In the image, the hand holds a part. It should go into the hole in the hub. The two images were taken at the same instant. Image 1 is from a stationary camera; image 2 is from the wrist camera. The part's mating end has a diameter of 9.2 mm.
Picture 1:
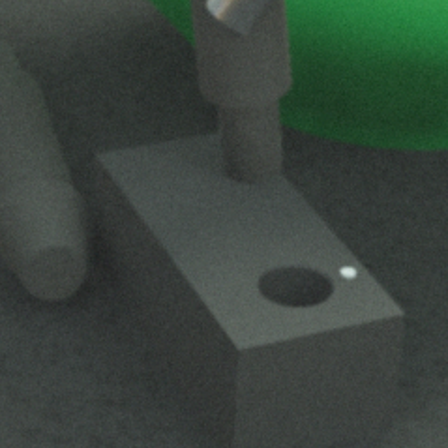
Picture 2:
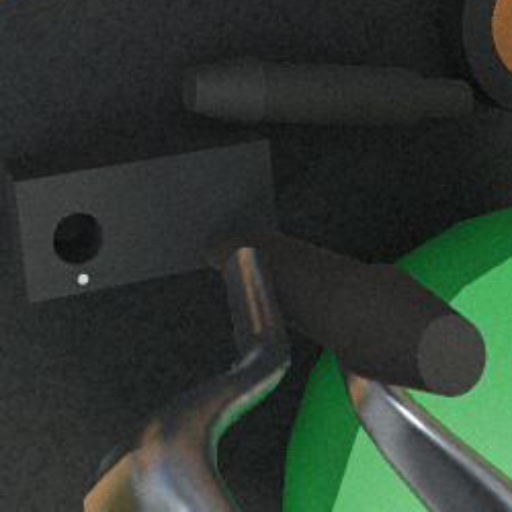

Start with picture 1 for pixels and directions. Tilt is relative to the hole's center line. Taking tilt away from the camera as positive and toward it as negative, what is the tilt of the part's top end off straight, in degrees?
-2.6°

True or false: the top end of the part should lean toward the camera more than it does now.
False

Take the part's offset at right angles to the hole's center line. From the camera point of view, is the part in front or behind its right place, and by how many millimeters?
Behind, 30.6 mm

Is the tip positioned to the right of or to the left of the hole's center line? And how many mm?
left, 7.2 mm

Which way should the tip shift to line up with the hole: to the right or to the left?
right

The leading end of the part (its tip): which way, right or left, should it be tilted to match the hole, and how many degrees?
Left, 7.4°

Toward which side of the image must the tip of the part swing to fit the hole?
Left

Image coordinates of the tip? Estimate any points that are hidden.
(253, 167)

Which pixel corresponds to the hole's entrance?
(294, 285)

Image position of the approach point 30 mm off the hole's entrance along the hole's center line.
(309, 97)

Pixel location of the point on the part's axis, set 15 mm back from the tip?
(245, 83)

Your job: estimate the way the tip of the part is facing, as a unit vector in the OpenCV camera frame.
[0.10, 0.85, 0.51]

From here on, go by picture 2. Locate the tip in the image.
(222, 247)

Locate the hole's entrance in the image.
(78, 238)

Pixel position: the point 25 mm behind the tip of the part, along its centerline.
(278, 273)

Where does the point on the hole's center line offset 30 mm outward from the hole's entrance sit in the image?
(117, 295)

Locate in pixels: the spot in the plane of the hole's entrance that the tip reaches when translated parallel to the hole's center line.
(221, 246)

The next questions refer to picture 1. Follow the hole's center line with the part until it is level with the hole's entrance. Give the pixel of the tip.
(253, 172)

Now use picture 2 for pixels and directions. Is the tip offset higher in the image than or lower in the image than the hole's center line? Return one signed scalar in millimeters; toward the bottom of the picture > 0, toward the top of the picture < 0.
3.9

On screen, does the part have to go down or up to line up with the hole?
Up

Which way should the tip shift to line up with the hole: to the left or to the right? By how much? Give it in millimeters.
left, 31.2 mm

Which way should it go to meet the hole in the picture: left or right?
Left
